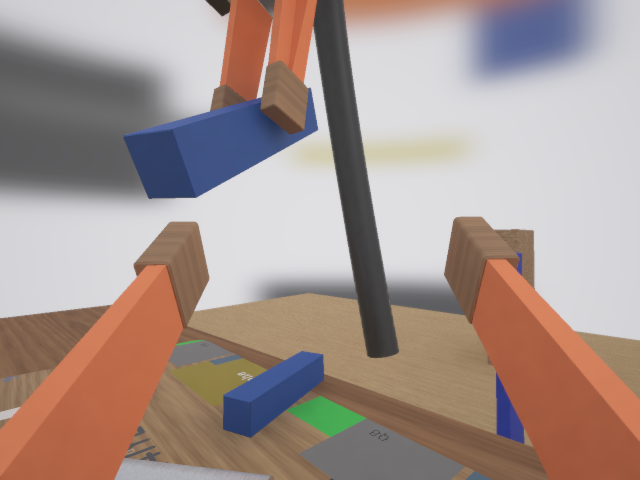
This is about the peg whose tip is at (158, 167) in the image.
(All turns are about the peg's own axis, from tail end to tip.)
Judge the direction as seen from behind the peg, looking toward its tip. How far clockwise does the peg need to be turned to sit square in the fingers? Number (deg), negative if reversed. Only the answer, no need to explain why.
9

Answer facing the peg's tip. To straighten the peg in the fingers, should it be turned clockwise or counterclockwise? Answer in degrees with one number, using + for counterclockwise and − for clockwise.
9
